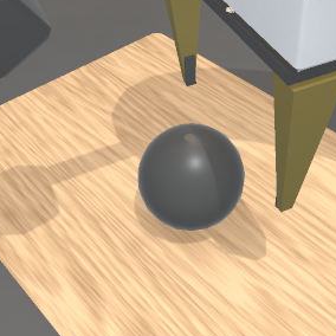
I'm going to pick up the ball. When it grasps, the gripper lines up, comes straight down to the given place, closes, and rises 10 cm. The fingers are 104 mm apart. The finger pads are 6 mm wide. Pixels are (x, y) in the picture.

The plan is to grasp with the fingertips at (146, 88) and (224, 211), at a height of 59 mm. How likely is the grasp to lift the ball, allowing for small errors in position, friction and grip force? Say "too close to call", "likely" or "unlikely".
unlikely
